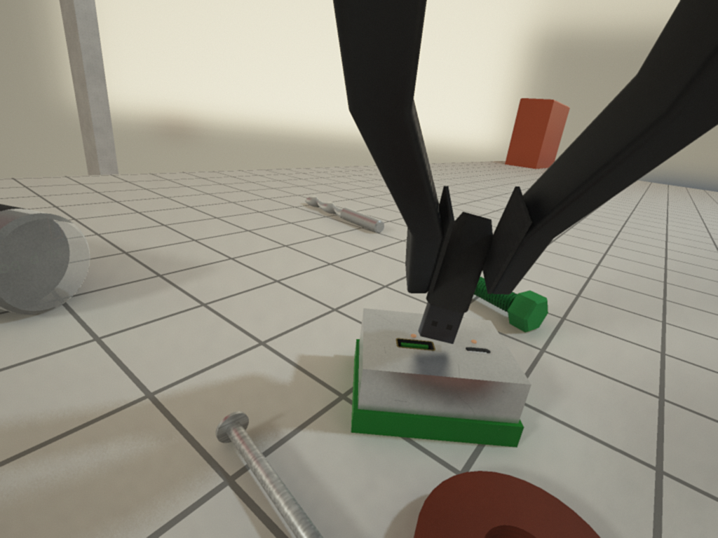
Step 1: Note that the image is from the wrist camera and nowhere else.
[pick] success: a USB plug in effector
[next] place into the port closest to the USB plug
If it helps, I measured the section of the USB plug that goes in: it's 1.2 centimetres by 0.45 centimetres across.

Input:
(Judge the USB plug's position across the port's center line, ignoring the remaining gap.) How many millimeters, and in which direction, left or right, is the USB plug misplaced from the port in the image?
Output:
6.2 mm, right
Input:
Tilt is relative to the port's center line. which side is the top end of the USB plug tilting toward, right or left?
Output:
right
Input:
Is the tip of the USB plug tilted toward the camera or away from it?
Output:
toward
